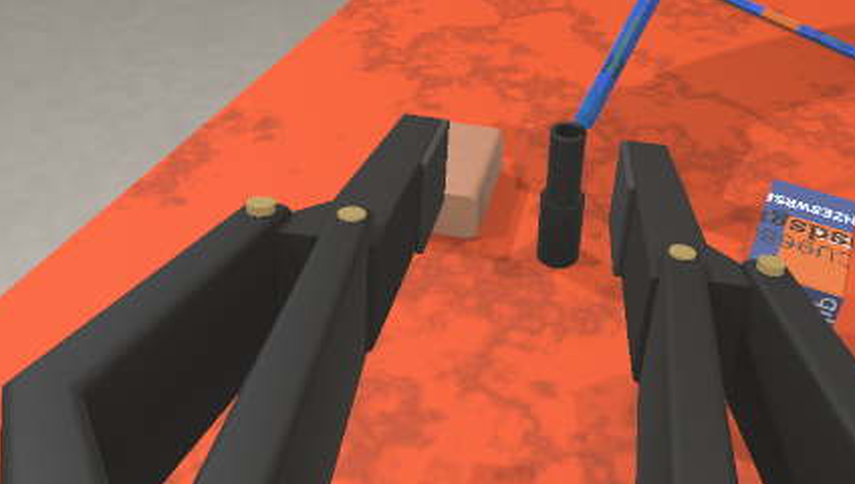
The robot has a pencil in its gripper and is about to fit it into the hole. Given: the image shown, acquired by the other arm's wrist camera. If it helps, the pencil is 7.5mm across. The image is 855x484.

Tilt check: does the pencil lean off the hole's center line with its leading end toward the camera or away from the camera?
Toward

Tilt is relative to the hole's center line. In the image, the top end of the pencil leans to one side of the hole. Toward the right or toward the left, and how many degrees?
Toward the right, 22.4°

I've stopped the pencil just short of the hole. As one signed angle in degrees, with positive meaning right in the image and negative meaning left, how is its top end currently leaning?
22.4°
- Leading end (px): [581, 125]
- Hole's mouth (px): [568, 130]
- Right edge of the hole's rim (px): [581, 131]
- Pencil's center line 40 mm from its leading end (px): [636, 23]
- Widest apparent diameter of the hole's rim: 25 px
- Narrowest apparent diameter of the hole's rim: 14 px
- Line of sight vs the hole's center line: 57.4°
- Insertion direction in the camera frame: [-0.06, 0.82, 0.57]
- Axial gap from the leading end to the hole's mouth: 0.0016 m
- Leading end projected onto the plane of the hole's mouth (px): [581, 129]
